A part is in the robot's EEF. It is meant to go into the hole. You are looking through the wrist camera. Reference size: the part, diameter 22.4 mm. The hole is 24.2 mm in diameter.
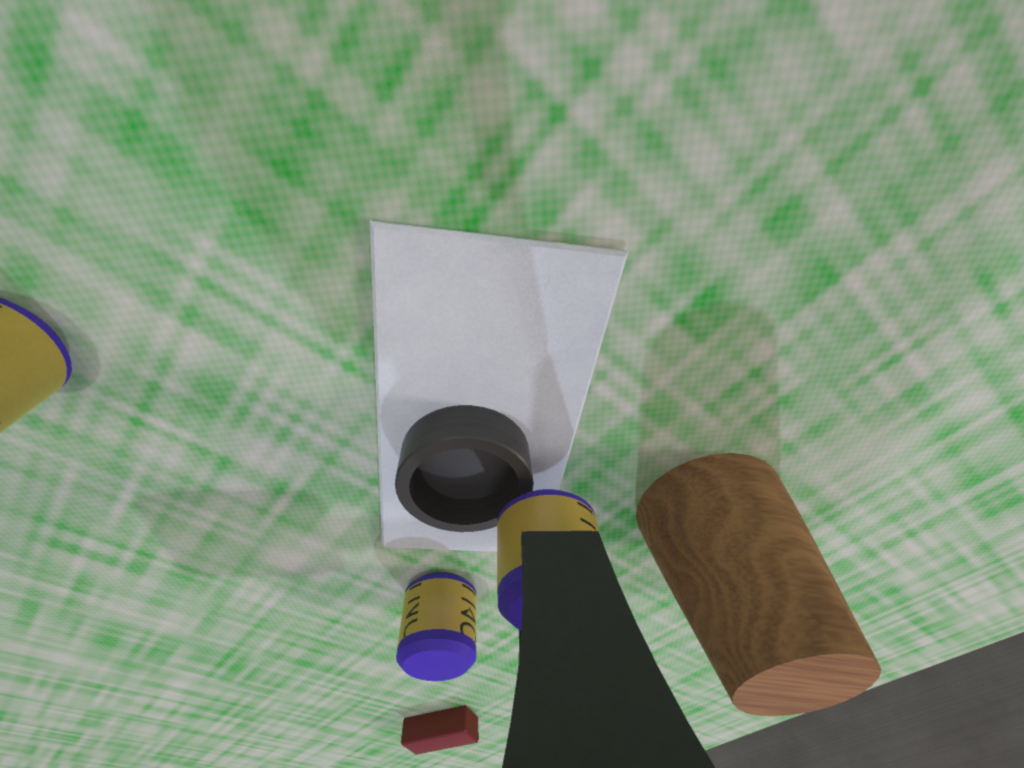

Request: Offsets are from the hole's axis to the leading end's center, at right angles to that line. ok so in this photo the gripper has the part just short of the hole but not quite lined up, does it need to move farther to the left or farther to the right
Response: farther to the left
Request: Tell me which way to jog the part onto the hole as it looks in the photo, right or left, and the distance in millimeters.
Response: Left, 17.7 millimeters
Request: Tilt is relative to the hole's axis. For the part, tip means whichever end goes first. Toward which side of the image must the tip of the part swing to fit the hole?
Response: Left
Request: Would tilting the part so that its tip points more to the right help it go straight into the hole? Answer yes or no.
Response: no
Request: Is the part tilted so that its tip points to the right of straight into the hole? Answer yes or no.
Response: yes
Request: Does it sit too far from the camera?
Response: Yes.
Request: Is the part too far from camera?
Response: Yes
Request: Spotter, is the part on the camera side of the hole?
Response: No
